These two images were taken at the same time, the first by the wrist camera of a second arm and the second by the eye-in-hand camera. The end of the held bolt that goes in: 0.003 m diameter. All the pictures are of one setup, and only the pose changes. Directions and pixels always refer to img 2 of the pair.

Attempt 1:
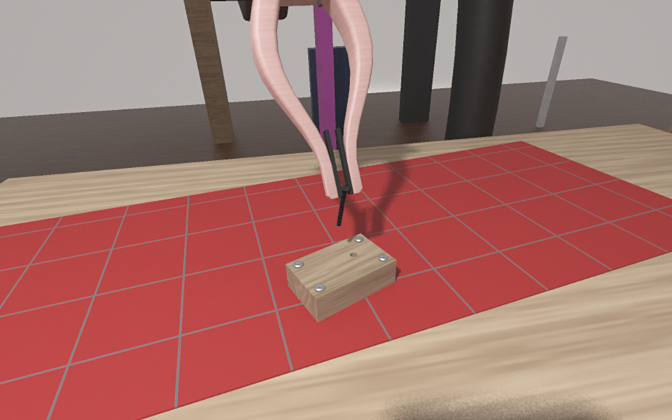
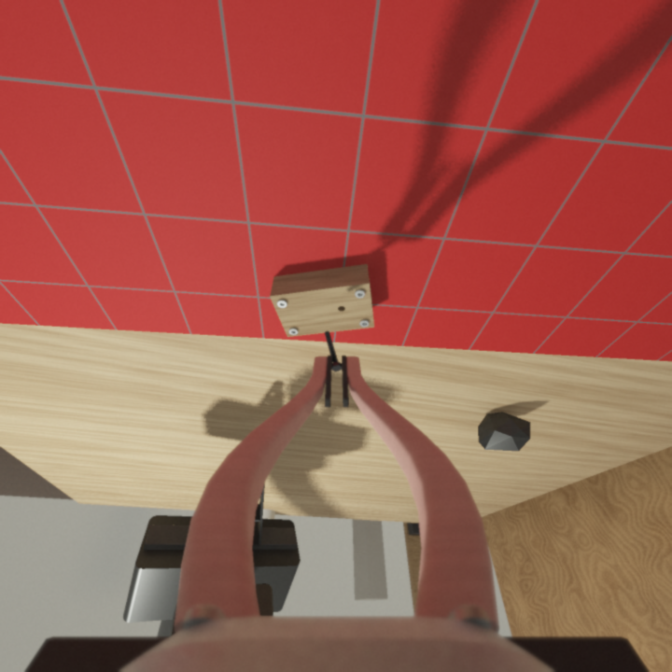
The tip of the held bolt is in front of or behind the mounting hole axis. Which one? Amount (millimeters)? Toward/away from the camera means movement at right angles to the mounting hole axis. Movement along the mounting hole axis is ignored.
3.2 mm in front
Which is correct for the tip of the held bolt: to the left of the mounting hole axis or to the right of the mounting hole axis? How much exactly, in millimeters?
7.8 mm left
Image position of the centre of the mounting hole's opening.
[341, 308]
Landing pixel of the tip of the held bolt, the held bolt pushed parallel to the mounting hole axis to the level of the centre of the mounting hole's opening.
[327, 304]

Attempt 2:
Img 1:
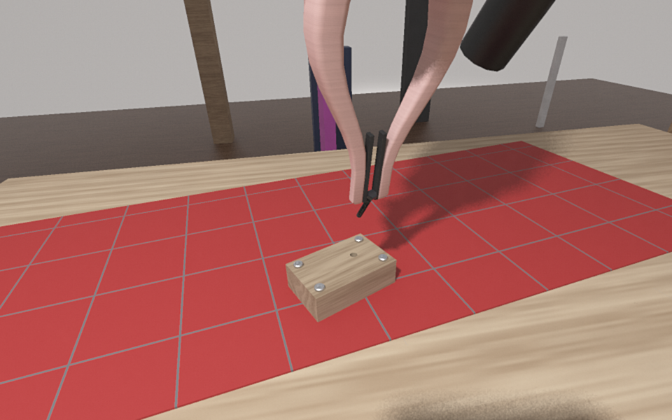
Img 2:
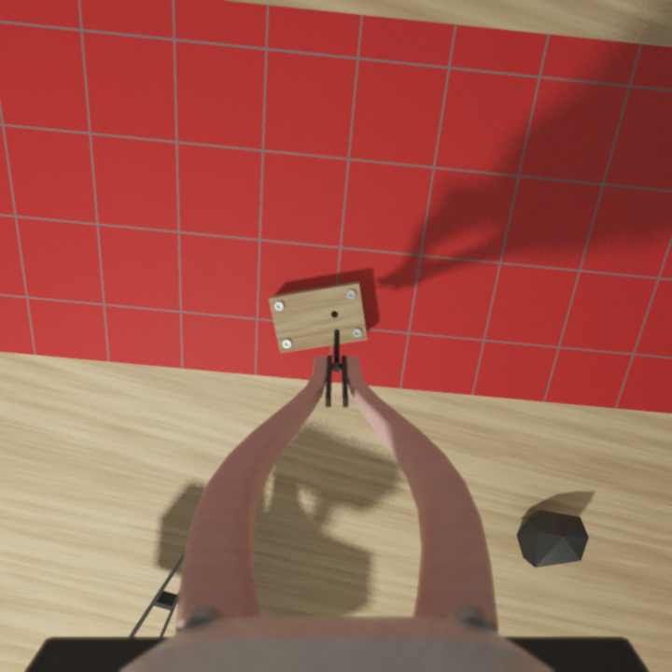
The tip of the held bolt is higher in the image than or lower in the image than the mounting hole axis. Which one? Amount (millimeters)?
3.3 mm lower
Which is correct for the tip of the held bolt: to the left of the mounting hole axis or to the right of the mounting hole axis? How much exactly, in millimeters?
1.7 mm right
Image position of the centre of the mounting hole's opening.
[334, 314]
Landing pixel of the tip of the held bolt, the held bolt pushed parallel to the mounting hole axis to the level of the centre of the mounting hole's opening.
[337, 319]

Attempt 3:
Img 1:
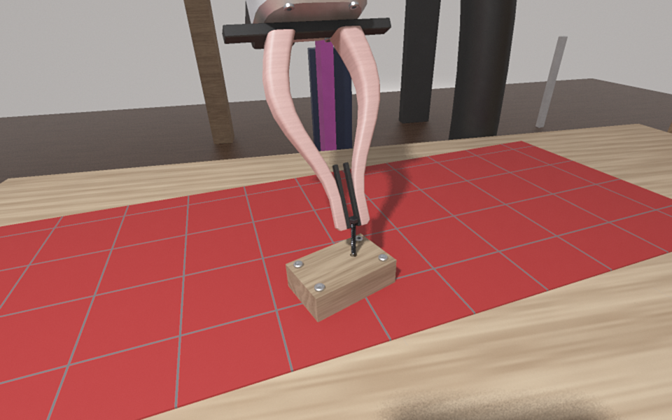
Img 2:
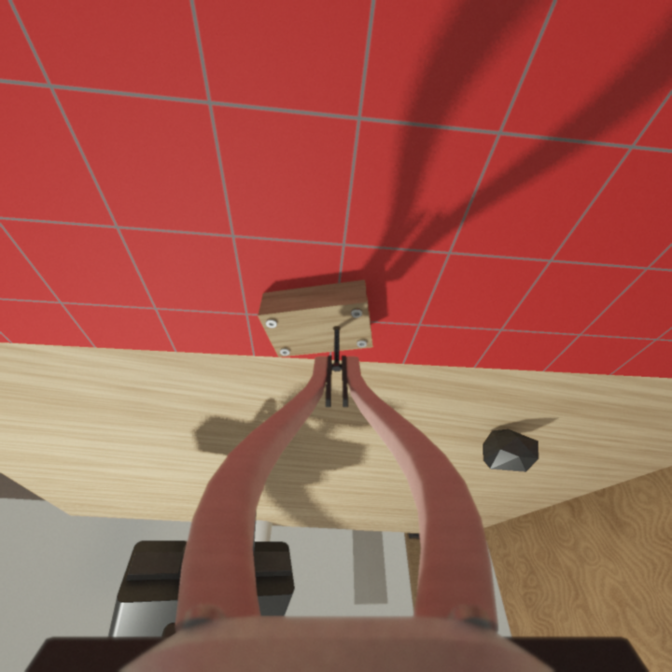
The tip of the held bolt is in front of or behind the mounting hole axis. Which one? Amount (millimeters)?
0.0 mm
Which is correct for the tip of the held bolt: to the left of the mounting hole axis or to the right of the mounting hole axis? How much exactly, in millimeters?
0.0 mm
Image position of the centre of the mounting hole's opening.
[336, 328]
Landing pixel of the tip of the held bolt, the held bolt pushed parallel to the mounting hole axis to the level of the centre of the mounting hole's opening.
[336, 328]

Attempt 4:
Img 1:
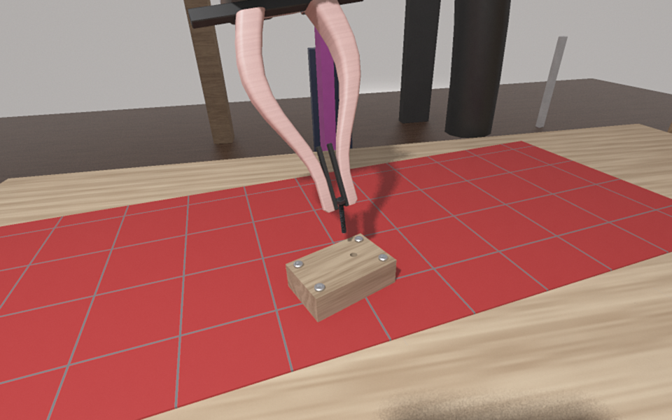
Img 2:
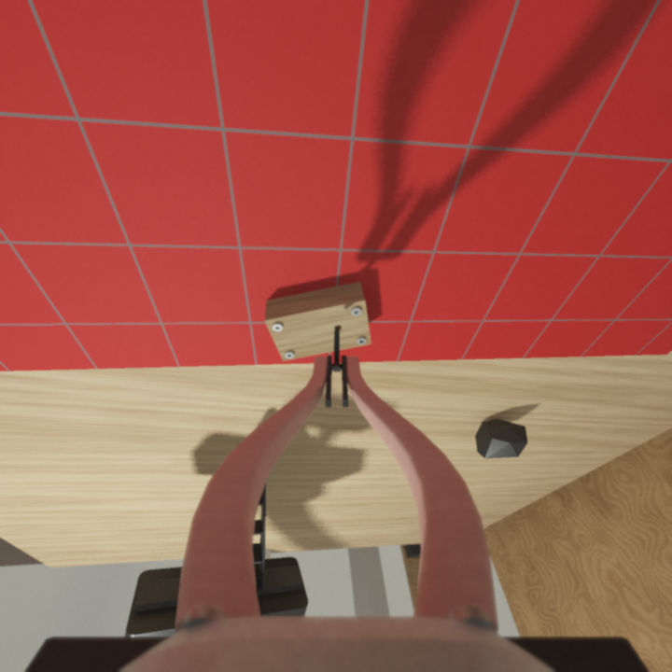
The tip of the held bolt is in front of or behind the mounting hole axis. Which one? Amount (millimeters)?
9.1 mm in front
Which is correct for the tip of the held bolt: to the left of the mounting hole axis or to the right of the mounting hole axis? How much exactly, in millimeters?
0.9 mm left
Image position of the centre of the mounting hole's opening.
[338, 327]
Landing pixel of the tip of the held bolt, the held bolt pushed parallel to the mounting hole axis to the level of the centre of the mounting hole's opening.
[334, 316]
